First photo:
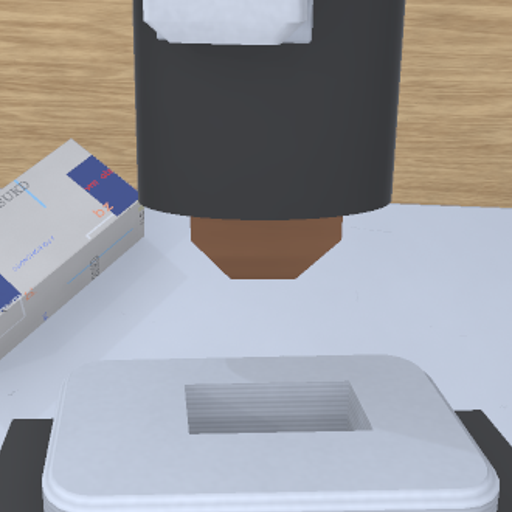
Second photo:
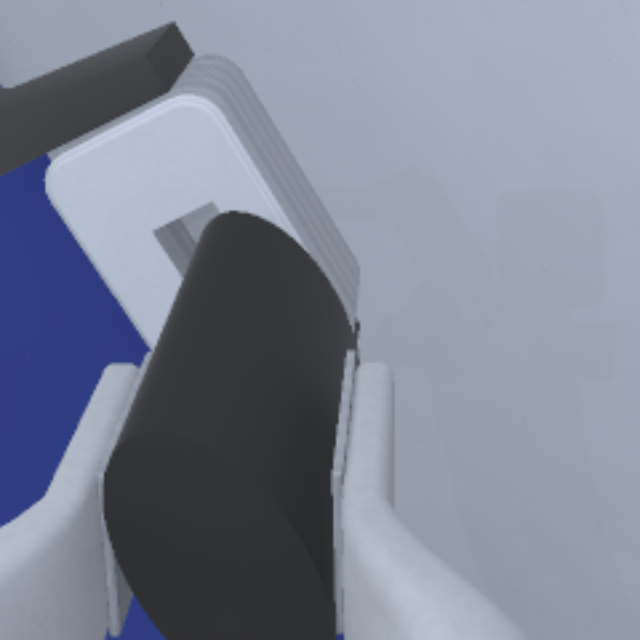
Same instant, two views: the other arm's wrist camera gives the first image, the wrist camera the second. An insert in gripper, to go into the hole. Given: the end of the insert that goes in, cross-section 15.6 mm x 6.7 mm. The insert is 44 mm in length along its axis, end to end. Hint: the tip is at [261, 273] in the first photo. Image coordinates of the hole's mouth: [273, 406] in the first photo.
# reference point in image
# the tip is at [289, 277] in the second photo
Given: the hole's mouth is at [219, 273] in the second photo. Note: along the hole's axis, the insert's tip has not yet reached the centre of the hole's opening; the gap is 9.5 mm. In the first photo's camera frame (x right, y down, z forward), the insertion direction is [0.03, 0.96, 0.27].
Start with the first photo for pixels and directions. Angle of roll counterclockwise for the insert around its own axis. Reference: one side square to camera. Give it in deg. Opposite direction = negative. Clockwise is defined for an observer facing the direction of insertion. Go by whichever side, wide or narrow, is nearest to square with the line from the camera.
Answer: 6
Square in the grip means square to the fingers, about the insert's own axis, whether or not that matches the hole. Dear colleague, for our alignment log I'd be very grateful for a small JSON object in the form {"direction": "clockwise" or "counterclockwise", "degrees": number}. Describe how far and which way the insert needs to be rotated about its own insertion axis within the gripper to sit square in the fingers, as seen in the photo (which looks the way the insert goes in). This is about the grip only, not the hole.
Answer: {"direction": "clockwise", "degrees": 25}
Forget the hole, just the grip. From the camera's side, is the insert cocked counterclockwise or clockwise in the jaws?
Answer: counterclockwise
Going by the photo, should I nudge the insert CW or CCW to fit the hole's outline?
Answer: Nudge it 3° CCW.
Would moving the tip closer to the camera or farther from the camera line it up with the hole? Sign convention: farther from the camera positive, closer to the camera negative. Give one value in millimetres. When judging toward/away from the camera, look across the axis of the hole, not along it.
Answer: -10.9
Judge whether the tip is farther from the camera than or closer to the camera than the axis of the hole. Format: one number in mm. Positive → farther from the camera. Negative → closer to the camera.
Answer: 10.9
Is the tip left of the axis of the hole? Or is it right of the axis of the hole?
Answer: Left
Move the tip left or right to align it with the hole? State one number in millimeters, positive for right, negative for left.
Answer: 1.6
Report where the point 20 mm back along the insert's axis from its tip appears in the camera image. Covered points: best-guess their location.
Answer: [265, 94]
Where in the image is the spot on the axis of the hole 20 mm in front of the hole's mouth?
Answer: [278, 217]
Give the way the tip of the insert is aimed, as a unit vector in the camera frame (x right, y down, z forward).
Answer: [0.03, 0.96, 0.27]
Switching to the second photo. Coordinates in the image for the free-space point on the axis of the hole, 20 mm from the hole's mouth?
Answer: [185, 369]
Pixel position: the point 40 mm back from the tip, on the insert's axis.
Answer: [229, 536]
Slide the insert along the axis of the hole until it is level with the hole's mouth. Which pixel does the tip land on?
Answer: [298, 237]
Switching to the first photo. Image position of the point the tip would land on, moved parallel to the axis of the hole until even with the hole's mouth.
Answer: [259, 350]
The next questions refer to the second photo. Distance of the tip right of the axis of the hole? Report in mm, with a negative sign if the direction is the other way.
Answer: 8.0
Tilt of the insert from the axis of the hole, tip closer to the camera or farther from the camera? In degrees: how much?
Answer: 0°
